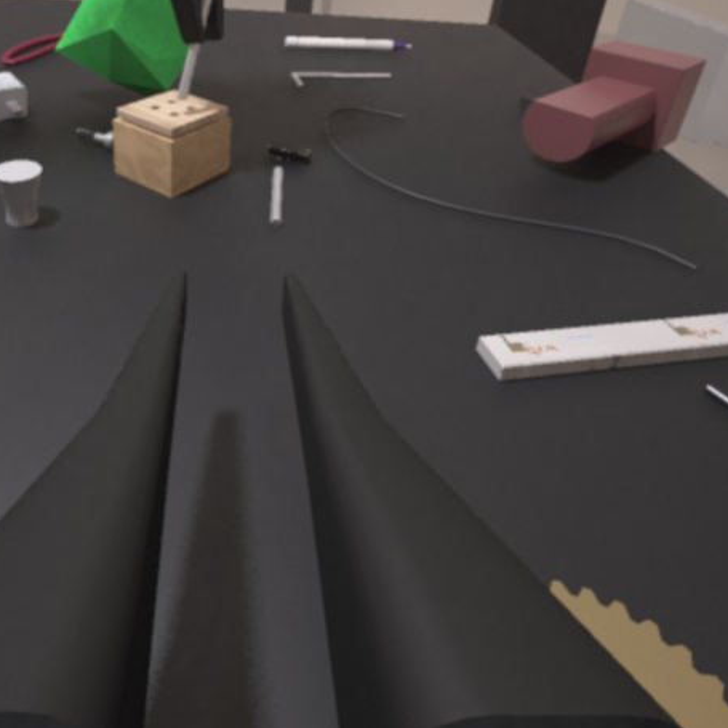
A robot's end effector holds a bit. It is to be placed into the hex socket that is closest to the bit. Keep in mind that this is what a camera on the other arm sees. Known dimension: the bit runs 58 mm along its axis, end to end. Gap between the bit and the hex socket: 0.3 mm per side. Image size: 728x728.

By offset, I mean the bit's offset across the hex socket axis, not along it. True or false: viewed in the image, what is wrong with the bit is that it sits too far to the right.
True

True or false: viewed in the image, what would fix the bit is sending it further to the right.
False

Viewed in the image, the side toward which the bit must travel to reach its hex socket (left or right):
Left

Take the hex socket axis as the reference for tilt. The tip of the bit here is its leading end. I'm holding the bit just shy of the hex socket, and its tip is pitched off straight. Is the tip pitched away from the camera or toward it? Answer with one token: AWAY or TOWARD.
TOWARD

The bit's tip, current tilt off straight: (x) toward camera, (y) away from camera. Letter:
x

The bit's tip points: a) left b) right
a
